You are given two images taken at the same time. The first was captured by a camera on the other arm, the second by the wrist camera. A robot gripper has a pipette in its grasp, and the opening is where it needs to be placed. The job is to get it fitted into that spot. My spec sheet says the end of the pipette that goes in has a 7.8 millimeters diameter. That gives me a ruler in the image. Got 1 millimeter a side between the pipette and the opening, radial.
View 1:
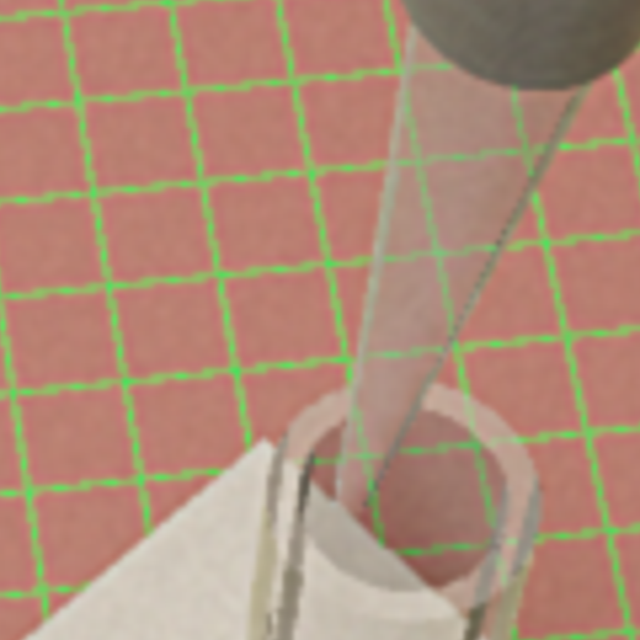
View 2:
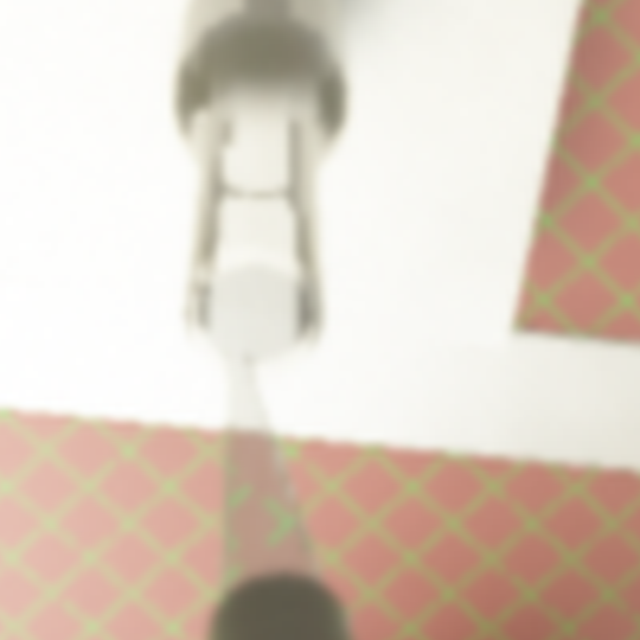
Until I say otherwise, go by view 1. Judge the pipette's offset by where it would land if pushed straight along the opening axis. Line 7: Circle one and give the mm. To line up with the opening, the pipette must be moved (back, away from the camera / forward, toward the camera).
Back, away from the camera, 1.7 mm
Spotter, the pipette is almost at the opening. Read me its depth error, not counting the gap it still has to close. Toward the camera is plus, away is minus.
+1.7 mm
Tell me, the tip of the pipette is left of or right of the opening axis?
left
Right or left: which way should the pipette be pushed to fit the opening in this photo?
It should be pushed to the right.
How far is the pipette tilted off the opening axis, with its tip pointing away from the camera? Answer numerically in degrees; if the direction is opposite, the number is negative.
+3
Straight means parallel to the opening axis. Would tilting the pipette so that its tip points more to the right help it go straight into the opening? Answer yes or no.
yes
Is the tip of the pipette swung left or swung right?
It's swung left.
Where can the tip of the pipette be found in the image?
[351, 498]
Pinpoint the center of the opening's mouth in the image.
[403, 497]
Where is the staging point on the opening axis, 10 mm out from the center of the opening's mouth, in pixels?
[426, 386]
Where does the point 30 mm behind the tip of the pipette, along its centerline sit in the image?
[462, 168]
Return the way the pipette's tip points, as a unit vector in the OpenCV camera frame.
[-0.10, 0.38, 0.92]
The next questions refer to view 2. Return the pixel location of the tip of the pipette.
[237, 351]
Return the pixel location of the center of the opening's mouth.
[253, 315]
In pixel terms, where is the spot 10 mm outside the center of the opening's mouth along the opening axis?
[252, 363]
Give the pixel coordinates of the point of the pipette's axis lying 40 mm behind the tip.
[274, 601]
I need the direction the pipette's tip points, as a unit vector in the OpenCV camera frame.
[-0.07, -0.36, 0.93]
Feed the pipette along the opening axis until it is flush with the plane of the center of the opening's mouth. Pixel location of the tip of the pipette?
[238, 341]
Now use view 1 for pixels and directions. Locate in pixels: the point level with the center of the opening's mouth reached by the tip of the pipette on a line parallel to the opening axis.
[347, 519]
